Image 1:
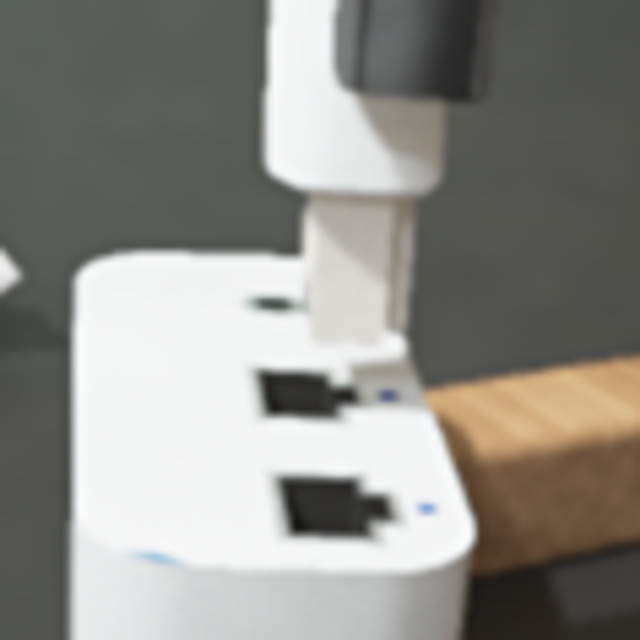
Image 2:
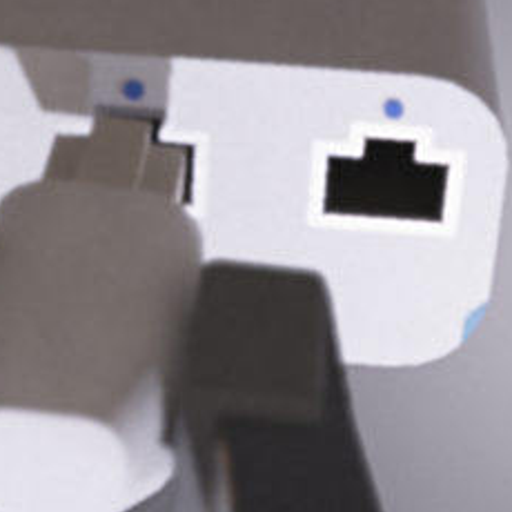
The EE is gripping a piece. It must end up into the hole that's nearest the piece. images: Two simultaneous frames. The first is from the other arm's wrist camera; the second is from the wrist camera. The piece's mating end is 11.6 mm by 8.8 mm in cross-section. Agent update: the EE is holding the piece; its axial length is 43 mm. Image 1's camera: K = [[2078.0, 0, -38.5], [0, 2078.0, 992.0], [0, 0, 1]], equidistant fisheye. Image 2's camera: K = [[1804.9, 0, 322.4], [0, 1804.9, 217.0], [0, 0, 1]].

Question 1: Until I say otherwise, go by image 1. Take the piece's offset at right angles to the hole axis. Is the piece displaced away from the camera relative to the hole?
Yes
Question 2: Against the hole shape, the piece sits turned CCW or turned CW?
CW
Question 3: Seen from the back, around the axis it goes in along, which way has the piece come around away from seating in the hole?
Clockwise
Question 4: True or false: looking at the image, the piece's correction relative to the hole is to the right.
False
